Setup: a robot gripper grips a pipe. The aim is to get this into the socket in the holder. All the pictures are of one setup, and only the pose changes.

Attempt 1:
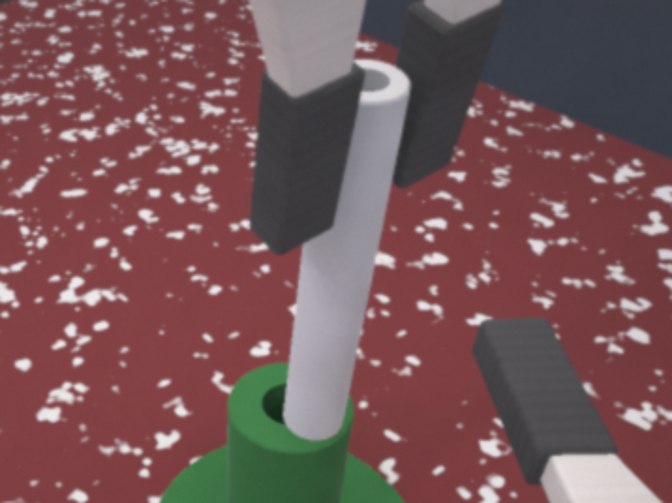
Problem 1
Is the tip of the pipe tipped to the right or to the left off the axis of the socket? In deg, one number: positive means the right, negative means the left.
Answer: -1.5
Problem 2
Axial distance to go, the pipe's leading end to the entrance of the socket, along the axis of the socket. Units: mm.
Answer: 2 mm

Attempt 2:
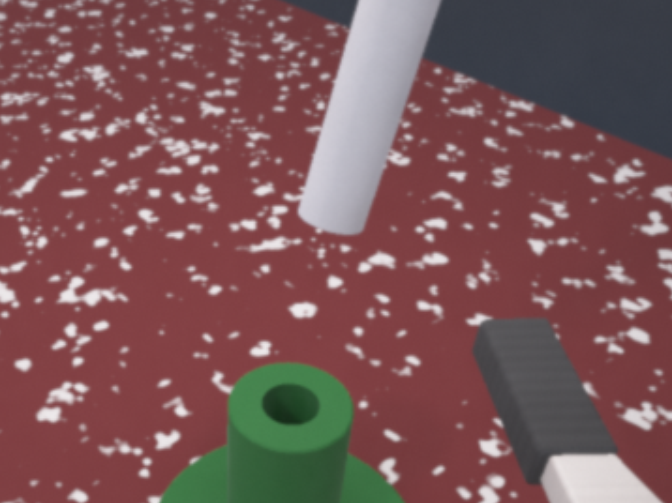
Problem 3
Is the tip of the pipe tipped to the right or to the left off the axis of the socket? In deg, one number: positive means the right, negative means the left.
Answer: -10.9
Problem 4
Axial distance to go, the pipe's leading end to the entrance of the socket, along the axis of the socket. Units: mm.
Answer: 39 mm

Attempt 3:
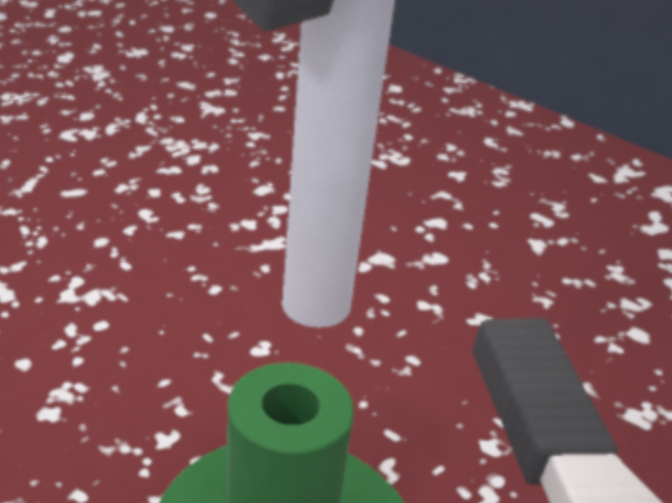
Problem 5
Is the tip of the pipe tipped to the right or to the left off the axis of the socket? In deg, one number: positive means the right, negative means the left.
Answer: -0.2
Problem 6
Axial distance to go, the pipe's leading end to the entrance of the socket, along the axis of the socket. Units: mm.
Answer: 29 mm

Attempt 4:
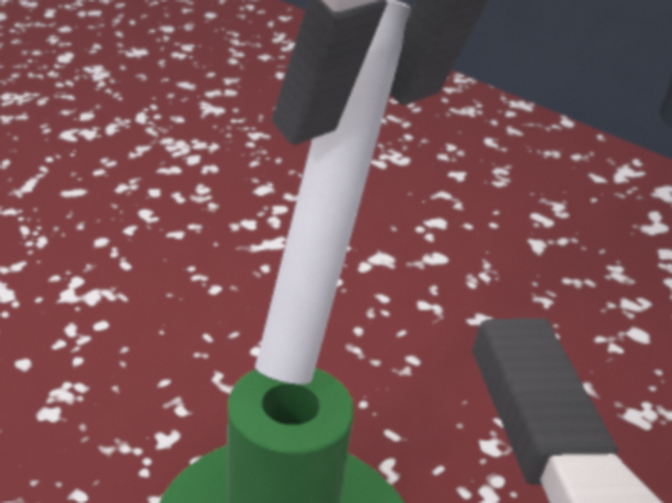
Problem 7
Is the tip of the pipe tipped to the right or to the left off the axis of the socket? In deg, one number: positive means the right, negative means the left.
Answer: -9.9
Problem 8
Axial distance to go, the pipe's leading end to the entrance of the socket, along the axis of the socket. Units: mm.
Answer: 5 mm
